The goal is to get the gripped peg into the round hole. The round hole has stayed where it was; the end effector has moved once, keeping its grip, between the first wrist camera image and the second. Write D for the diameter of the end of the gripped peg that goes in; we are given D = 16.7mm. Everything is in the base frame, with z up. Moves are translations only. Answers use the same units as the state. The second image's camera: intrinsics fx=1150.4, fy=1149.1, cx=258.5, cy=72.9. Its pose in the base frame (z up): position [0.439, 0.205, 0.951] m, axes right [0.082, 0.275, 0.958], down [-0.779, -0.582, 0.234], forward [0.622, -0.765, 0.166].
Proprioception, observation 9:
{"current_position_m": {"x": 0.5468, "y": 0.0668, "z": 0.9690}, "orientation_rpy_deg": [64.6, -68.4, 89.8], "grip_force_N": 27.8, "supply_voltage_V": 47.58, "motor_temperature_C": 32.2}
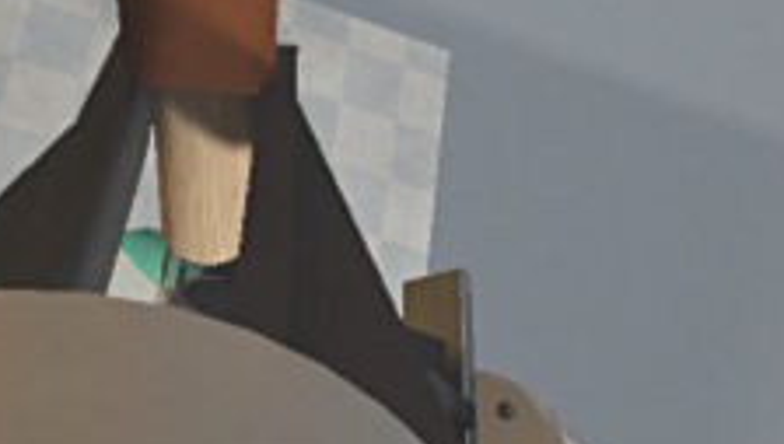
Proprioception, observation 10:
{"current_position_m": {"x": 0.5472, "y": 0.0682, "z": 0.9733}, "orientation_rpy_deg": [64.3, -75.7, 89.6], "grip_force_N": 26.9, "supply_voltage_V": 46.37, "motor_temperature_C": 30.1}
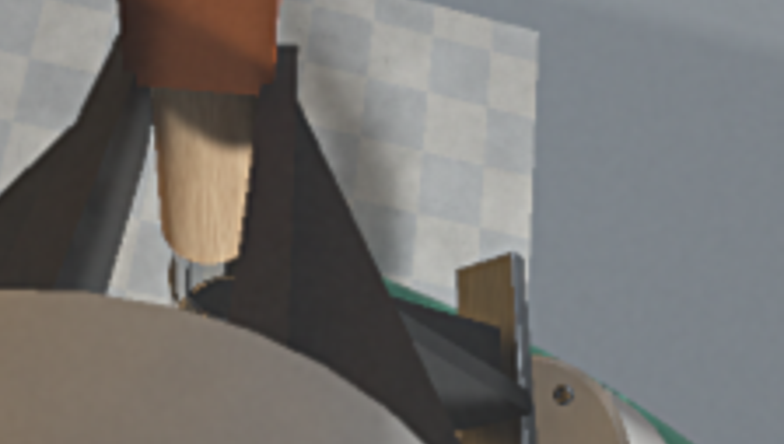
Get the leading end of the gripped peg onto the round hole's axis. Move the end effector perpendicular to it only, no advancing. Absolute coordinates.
{"x": 0.5438, "y": 0.0693, "z": 0.9778}
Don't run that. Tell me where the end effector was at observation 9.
{"x": 0.5468, "y": 0.0668, "z": 0.9690}
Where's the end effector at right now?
{"x": 0.5472, "y": 0.0682, "z": 0.9733}
